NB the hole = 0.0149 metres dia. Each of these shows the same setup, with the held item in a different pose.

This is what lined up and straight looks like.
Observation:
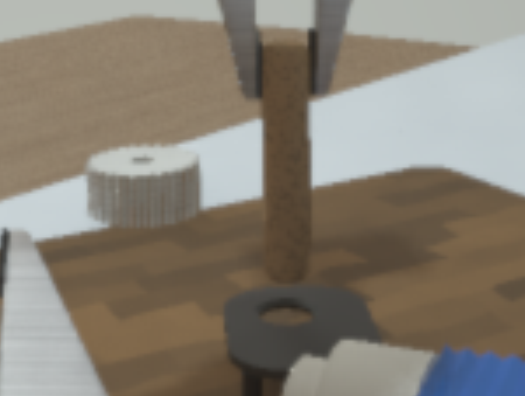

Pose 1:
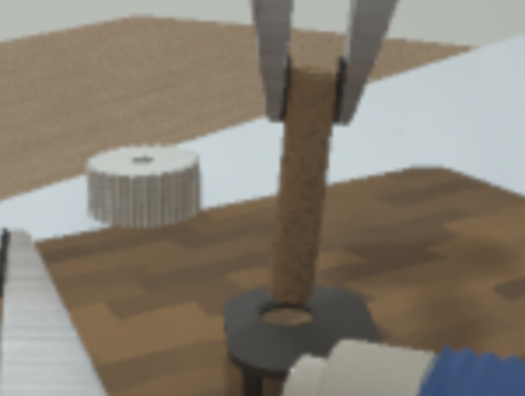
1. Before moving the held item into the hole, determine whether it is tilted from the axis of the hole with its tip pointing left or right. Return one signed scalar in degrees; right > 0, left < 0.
-6

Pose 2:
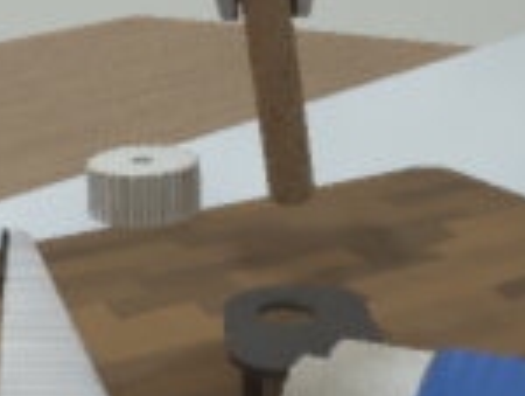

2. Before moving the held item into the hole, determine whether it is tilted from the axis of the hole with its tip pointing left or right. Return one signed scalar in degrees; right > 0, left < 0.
7

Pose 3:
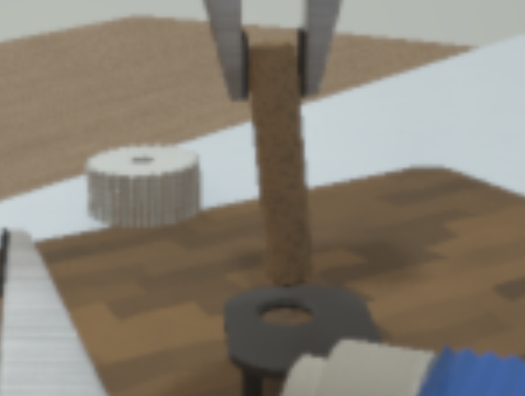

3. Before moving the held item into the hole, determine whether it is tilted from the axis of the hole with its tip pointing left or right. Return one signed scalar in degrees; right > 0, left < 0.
4
